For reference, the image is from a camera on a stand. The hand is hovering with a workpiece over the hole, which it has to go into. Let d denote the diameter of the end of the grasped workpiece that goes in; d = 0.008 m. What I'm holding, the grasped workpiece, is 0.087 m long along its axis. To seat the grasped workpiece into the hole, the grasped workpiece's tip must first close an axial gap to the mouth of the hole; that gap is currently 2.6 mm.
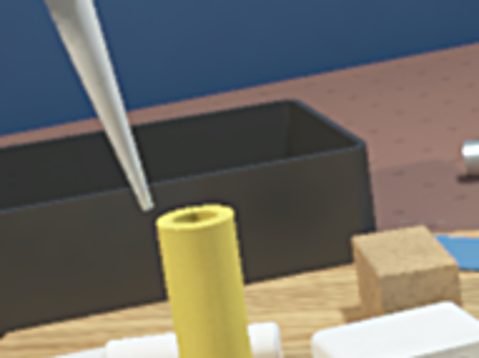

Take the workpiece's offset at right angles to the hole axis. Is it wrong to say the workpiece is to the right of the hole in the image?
Yes
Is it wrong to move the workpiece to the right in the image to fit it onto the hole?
No
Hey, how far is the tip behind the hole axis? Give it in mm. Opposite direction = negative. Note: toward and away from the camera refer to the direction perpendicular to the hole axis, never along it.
1.6
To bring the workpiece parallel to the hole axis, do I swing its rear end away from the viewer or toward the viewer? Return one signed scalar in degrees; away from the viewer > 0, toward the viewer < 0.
0
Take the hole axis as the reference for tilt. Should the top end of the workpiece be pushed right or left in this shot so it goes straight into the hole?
Right.
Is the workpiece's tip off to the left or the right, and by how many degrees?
The right, 11°
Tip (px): x=148, y=208
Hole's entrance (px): x=194, y=217
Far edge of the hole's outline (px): x=193, y=211
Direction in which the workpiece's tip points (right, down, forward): [0.30, 0.90, 0.31]
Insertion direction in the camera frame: [0.10, 0.95, 0.28]
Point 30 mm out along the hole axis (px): x=170, y=55
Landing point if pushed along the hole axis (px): x=150, y=221
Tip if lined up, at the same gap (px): x=192, y=203
